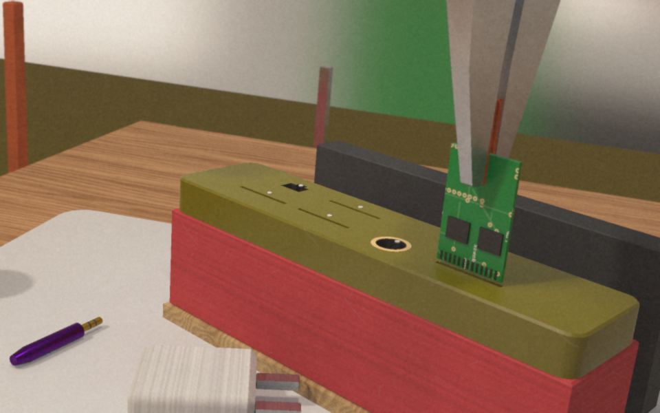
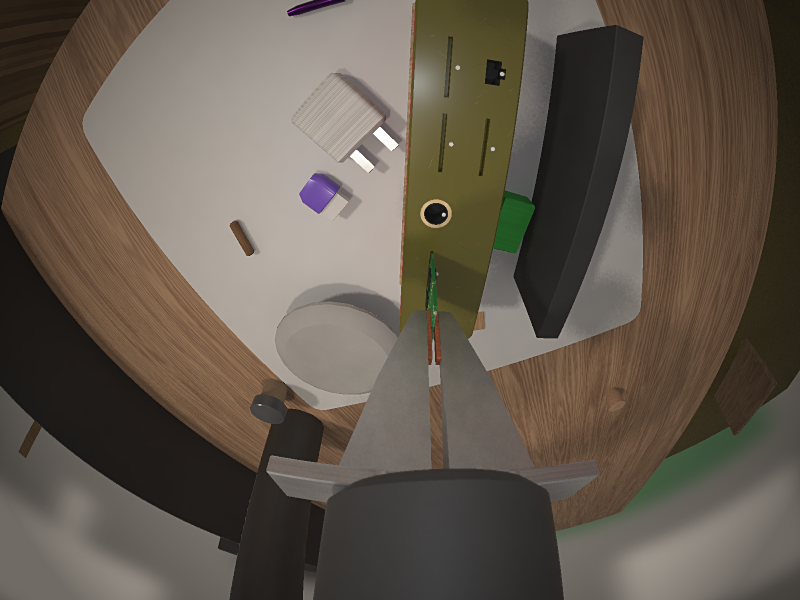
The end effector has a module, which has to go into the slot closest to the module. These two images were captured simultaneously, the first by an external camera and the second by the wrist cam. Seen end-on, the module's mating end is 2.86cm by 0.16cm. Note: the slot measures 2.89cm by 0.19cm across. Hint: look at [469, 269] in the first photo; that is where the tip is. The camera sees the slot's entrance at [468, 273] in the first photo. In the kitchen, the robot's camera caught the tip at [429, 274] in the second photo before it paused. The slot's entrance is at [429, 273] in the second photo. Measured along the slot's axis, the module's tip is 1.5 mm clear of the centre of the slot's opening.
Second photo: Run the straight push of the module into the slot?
Yes. It's lined up and straight, so slide it straight in.
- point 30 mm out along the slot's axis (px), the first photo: [479, 196]
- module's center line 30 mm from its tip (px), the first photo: [480, 192]
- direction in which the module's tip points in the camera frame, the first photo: [-0.08, 0.94, 0.33]
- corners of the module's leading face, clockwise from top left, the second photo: [430, 253], [433, 253], [429, 294], [426, 294]
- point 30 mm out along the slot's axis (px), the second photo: [431, 307]
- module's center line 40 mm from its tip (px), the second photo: [432, 323]
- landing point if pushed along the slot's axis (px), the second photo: [429, 273]
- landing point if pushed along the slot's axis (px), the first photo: [468, 273]
